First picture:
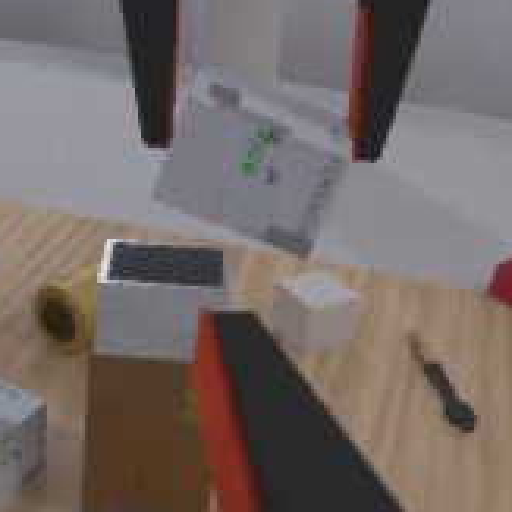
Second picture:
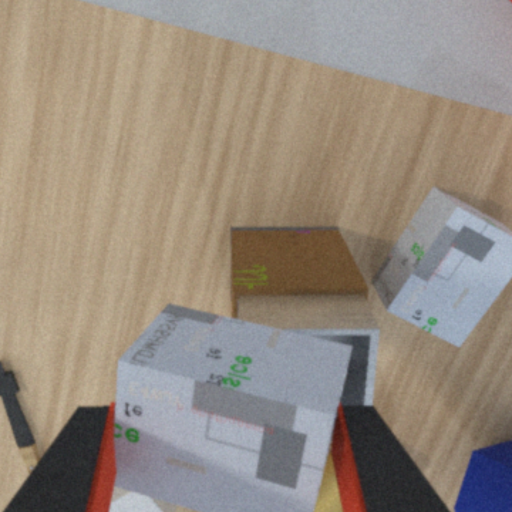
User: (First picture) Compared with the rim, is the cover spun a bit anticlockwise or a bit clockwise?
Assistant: clockwise
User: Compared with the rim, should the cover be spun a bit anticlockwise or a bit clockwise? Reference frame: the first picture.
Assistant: anticlockwise
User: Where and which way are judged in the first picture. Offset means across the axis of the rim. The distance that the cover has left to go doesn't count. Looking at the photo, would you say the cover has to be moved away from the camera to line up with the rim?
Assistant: Yes
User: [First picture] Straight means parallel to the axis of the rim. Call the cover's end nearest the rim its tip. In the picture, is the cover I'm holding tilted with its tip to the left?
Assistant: Yes
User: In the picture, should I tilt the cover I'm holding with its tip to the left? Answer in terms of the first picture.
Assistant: No
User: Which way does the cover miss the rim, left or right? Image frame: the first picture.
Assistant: right
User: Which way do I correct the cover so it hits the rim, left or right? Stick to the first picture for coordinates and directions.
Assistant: left
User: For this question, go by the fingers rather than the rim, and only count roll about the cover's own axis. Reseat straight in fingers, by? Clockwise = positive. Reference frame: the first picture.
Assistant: -7°
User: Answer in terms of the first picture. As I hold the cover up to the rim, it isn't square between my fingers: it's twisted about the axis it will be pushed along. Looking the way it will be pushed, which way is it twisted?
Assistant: Clockwise
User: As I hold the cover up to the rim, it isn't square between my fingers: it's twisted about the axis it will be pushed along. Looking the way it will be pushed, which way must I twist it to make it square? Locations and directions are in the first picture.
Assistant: Counterclockwise
